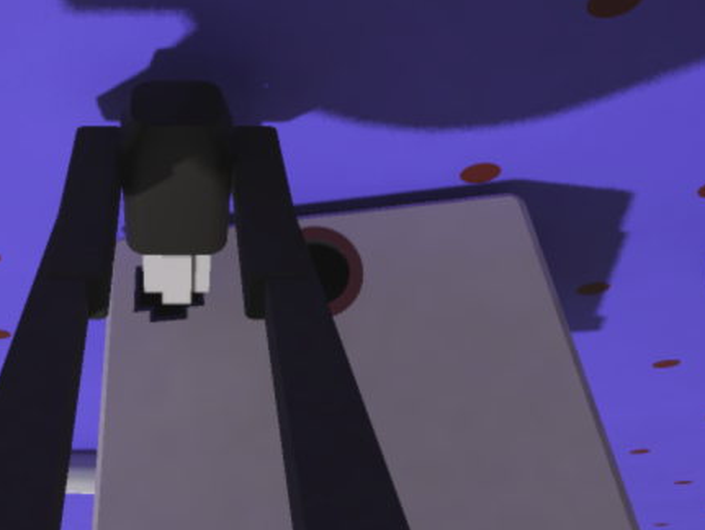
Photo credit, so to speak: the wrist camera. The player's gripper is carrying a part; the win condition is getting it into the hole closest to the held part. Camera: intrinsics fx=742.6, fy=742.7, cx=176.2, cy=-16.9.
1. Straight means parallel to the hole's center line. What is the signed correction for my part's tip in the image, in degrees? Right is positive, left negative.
14°

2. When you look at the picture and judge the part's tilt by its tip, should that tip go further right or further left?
The tip should go further right.

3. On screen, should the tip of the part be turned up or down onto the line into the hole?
up

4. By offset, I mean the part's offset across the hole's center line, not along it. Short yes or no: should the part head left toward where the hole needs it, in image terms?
Yes

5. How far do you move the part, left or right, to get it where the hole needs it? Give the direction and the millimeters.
4.3 mm left

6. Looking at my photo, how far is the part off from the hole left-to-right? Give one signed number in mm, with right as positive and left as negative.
+4.3 mm

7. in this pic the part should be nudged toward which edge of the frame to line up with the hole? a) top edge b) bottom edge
a

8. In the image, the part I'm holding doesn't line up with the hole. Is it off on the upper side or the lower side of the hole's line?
lower

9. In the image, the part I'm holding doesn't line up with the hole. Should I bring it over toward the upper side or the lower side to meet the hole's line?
upper
